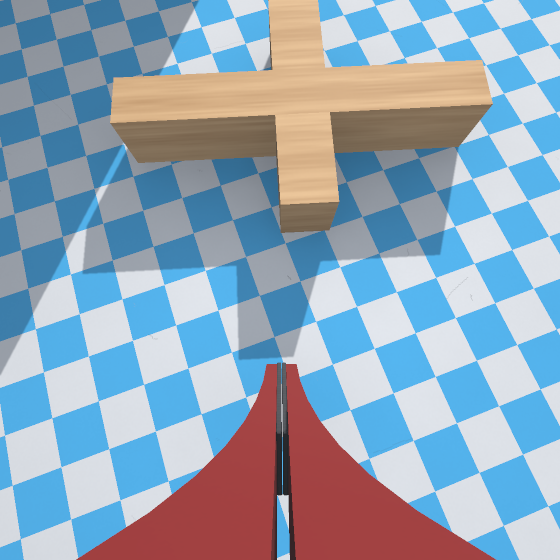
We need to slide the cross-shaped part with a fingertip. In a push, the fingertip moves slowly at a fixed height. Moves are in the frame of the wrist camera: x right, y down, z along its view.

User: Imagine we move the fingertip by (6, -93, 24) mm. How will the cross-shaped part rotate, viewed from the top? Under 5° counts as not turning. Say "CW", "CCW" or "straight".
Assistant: straight

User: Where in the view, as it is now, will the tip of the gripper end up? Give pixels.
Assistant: (298, 116)

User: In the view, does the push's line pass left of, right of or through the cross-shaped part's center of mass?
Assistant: Through it

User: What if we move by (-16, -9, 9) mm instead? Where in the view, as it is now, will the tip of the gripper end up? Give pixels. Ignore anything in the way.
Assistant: (234, 352)
